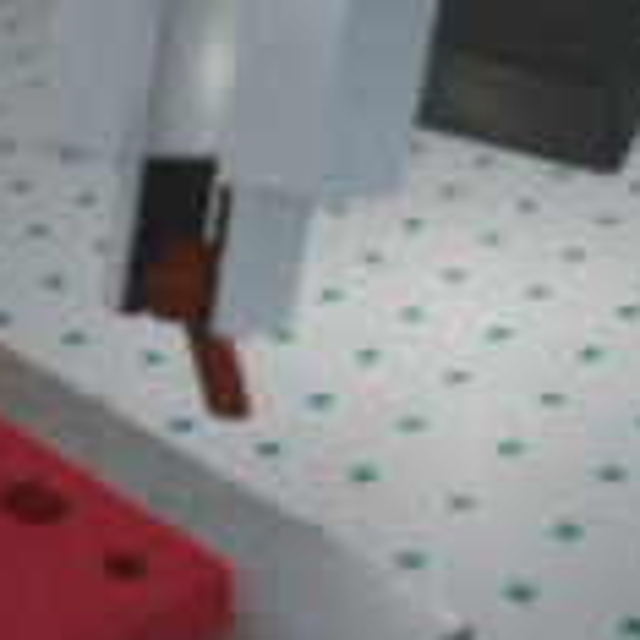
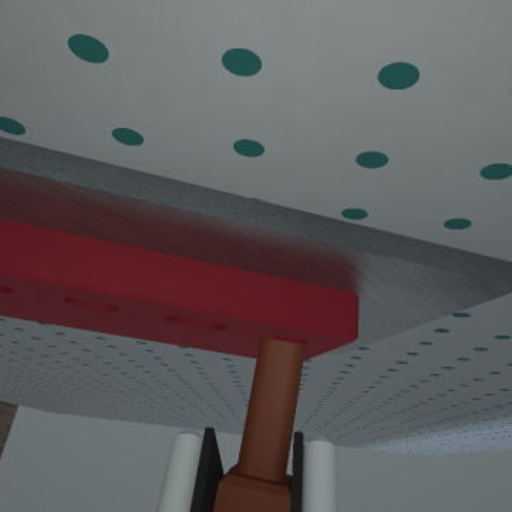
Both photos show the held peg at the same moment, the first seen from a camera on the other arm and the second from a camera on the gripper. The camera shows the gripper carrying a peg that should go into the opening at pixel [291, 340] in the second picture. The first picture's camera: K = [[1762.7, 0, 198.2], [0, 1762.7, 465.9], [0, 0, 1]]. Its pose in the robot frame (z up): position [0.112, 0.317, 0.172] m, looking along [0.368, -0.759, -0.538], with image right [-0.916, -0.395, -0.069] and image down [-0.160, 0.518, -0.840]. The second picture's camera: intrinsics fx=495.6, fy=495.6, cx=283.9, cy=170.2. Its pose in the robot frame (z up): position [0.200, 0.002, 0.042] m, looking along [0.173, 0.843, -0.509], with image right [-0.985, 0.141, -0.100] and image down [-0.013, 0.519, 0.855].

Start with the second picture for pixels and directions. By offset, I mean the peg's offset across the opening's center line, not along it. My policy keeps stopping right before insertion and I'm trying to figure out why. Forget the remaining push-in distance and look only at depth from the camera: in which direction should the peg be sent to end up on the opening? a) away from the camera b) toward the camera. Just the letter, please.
a

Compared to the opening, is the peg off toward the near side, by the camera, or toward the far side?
Toward the near side, 35.2 mm.

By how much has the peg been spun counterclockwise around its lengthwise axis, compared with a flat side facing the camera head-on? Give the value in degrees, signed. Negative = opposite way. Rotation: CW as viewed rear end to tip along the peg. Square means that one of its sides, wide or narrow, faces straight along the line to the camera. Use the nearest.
4

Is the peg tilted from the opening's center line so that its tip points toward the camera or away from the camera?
toward

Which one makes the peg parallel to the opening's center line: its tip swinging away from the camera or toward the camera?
away

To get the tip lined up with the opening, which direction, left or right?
right

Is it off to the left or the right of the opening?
left

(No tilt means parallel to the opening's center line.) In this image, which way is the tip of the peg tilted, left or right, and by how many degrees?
Right, 4 degrees

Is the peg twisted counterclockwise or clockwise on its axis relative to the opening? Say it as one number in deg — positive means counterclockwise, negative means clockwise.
21
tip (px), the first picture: (229, 411)
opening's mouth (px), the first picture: (121, 564)
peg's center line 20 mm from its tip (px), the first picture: (202, 312)
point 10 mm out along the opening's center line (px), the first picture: (115, 510)
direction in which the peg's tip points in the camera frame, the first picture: [0.22, 0.76, 0.61]
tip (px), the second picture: (283, 341)
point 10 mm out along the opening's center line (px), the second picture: (287, 384)
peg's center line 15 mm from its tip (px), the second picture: (267, 436)
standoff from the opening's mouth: 7.8 mm
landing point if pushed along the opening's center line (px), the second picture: (287, 298)
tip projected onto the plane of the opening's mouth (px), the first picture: (232, 451)

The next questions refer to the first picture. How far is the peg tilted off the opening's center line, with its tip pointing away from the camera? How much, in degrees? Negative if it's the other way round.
6

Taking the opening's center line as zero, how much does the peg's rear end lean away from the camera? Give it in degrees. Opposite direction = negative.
-6

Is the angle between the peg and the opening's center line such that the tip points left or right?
right
